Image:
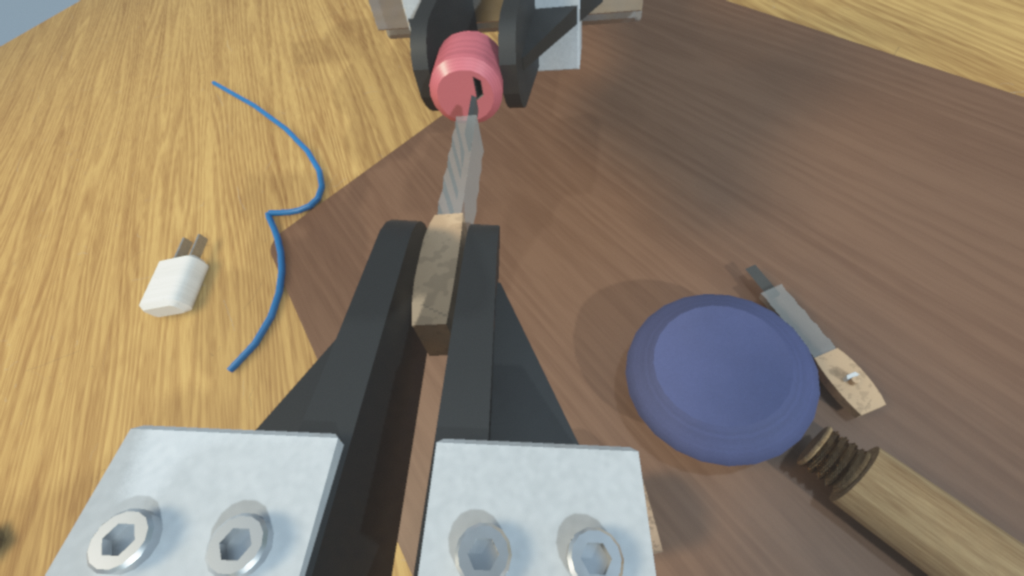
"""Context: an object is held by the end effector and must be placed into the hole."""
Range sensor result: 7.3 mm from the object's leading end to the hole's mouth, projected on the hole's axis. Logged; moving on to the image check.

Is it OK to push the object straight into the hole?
Yes. It's lined up and straight, so push it straight in.
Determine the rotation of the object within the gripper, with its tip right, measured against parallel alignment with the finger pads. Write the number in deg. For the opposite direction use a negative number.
0
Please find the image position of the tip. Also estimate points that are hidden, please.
[475, 103]
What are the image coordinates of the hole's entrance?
[478, 88]
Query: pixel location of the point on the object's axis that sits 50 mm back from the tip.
[448, 271]
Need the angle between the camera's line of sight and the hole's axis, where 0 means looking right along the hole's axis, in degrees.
27°
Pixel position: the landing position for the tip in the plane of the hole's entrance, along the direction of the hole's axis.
[478, 87]
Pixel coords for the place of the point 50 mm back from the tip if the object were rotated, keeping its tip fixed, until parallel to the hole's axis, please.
[448, 271]
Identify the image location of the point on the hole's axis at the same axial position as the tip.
[475, 104]
